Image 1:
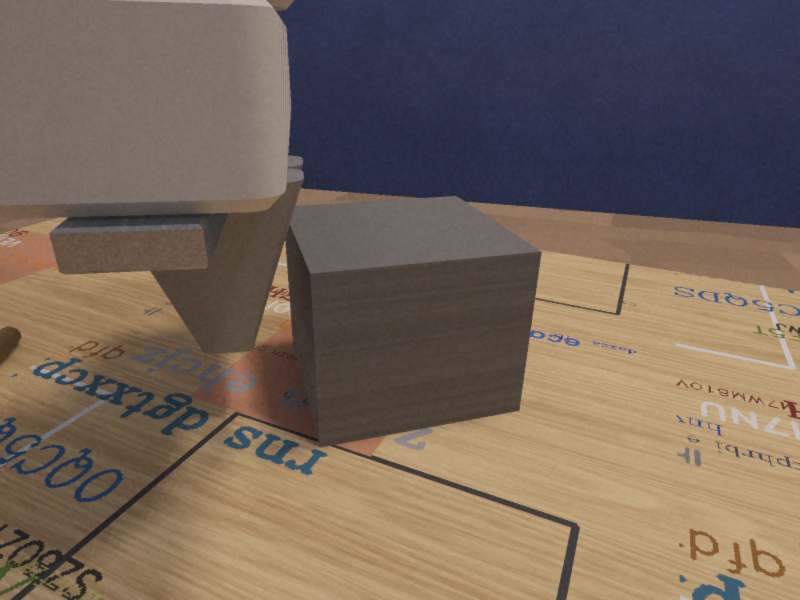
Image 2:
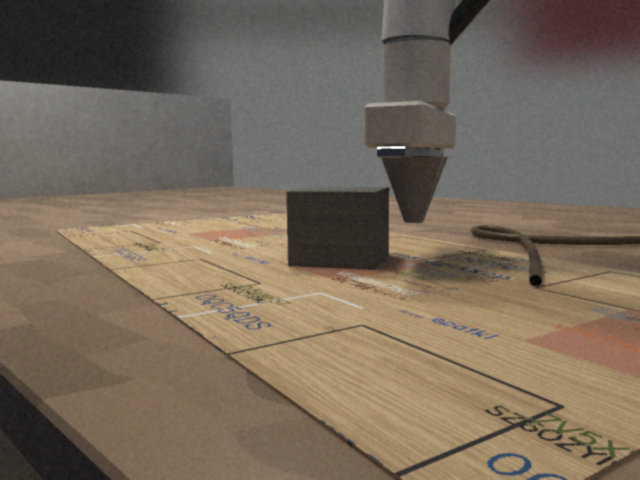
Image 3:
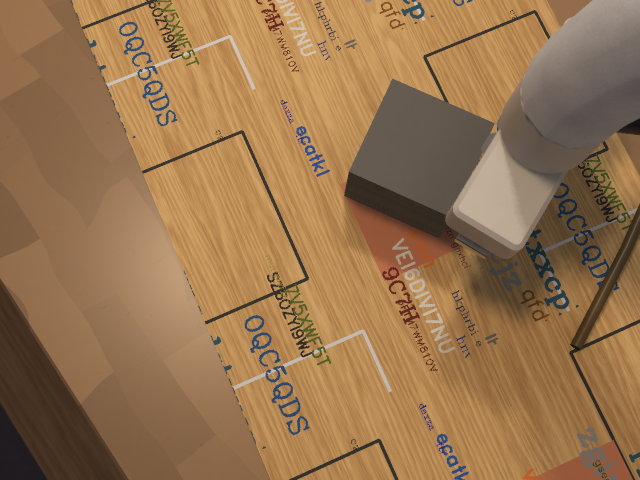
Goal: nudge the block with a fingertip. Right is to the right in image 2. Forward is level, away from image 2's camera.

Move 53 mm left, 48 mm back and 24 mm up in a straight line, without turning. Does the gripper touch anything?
Yes.
